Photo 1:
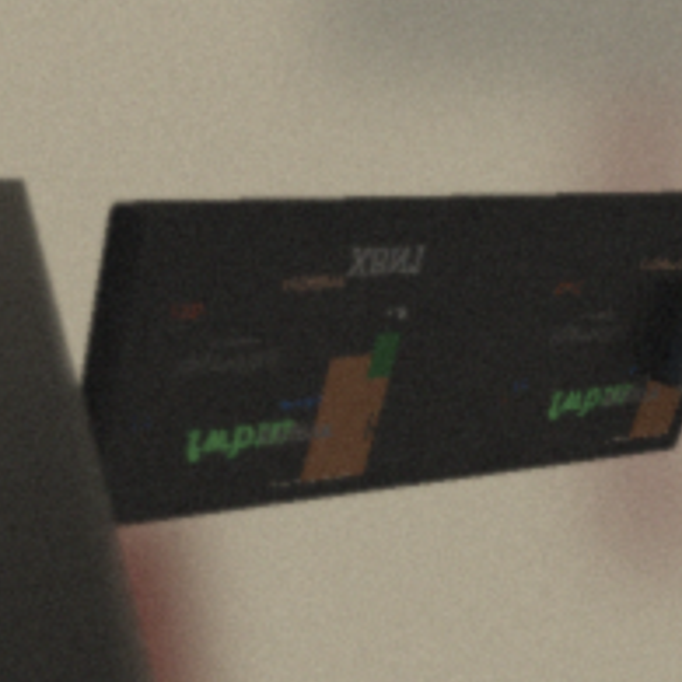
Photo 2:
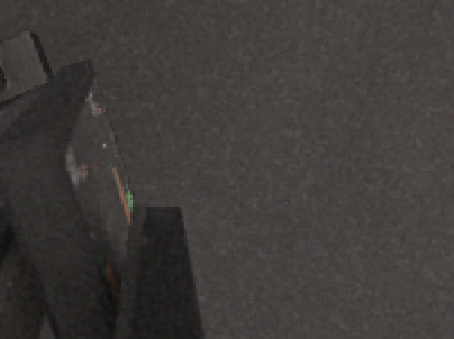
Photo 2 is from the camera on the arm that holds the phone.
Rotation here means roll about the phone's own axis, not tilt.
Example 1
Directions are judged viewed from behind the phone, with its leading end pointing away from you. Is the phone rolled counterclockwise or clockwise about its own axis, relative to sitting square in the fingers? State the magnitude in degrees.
counterclockwise, 16°
